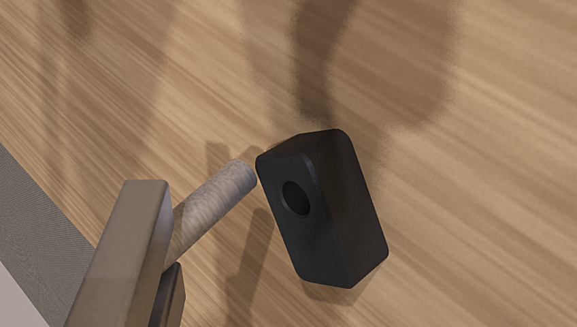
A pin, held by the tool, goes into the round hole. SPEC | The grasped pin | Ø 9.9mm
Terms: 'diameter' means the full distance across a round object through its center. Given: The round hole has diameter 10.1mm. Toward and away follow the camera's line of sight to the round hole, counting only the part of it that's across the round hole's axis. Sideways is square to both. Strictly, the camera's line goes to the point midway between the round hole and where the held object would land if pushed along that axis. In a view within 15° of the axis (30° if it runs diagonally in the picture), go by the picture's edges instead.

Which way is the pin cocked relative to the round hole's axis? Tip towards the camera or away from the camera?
Away
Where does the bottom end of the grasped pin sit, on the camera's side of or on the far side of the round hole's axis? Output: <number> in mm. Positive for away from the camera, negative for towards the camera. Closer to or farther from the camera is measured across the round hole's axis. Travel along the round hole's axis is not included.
+8.3
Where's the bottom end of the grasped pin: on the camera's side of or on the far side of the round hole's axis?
Far side
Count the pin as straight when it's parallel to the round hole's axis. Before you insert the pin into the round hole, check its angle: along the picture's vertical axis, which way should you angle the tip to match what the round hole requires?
Down
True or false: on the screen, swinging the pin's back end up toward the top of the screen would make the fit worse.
False
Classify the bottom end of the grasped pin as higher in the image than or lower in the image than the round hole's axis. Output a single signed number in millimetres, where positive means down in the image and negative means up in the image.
-13.0
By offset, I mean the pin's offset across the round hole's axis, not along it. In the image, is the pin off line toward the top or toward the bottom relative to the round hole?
Toward the top
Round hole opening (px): (294, 199)
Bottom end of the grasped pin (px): (242, 173)
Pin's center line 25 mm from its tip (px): (178, 230)
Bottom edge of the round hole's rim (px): (304, 215)
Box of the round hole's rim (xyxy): [280, 182, 308, 216]
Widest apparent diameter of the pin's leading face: 36 px
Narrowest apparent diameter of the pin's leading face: 20 px
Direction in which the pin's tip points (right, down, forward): [0.57, -0.54, 0.62]
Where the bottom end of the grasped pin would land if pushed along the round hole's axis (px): (254, 167)
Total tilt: 10 degrees
